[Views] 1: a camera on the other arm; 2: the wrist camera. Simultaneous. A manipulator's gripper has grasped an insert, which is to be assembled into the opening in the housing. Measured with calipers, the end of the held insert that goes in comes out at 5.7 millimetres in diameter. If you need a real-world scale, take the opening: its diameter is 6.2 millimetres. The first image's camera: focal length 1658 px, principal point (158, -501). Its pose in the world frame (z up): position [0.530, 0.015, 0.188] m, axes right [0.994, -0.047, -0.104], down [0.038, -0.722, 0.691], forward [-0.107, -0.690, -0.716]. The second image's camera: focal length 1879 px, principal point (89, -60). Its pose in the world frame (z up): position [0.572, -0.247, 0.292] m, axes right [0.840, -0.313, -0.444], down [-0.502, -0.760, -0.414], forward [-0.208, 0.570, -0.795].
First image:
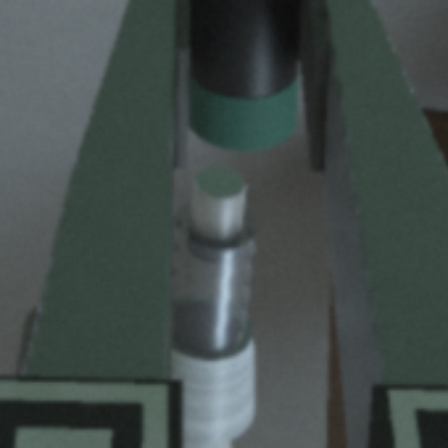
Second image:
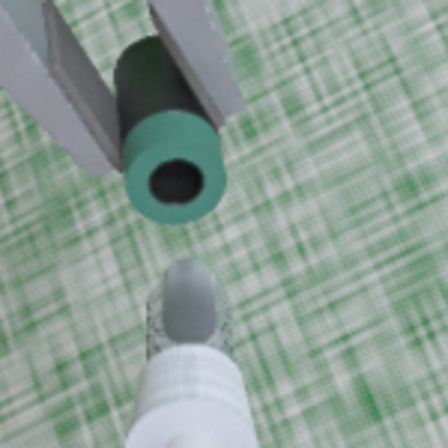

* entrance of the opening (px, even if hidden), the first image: (241, 117)

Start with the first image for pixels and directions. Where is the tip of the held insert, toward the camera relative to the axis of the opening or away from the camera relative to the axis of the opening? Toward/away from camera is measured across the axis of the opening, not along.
away

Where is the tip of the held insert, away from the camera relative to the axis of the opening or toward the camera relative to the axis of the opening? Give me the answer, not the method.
away
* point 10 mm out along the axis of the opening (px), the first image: (239, 201)
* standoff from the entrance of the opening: 11.1 mm
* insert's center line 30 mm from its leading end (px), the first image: (195, 422)
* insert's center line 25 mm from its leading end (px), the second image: (191, 436)
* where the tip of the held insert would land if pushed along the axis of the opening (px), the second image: (179, 219)
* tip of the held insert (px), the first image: (220, 182)

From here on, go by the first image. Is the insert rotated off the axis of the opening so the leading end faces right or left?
right

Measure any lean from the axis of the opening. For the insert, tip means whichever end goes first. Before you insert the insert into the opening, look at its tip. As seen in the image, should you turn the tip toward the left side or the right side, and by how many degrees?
The left side, 4.1 degrees

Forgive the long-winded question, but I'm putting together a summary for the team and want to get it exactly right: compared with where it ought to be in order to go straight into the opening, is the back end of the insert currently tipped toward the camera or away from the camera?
Toward
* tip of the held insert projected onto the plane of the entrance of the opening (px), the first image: (222, 90)
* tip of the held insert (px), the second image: (188, 278)
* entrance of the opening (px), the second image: (176, 182)
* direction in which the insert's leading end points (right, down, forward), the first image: [0.08, -0.98, -0.20]
